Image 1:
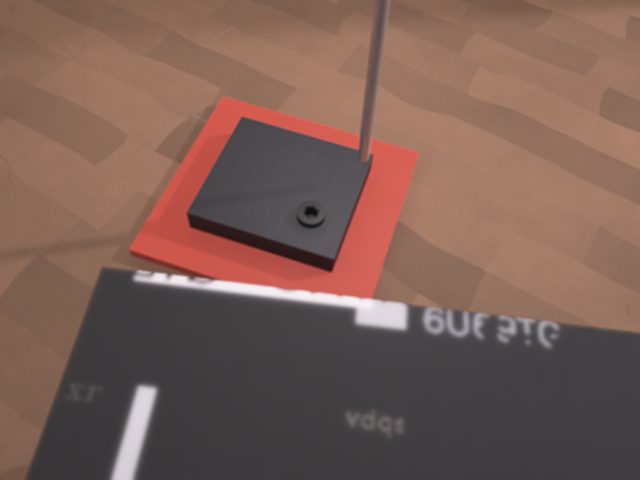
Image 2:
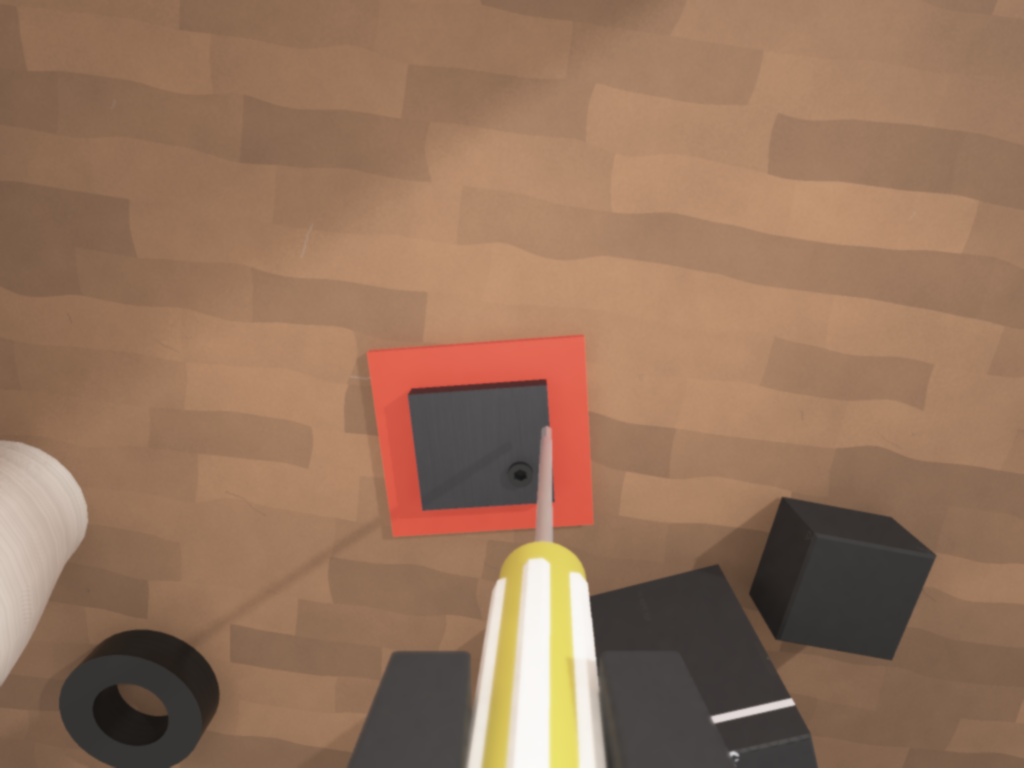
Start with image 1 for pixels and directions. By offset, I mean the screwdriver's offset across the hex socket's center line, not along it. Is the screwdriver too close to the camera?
No.
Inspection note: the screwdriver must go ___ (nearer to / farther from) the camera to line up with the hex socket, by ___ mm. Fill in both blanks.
Nearer to, 14.7 mm
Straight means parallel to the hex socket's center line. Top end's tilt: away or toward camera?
away
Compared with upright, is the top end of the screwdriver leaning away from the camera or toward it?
away
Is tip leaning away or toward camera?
toward
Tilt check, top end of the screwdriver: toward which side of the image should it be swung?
Right
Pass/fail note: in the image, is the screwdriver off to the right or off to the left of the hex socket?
Off to the right
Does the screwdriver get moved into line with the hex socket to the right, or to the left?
left
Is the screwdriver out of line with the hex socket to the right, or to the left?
right
